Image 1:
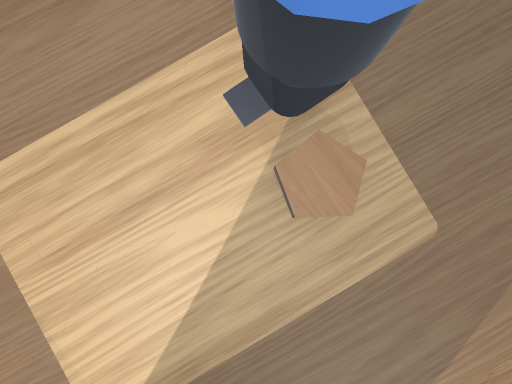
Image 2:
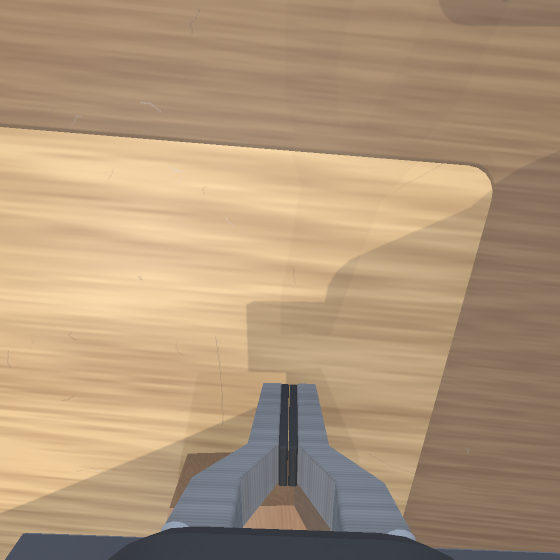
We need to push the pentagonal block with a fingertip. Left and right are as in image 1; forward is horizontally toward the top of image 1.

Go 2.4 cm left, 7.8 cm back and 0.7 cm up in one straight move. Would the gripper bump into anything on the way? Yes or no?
Yes
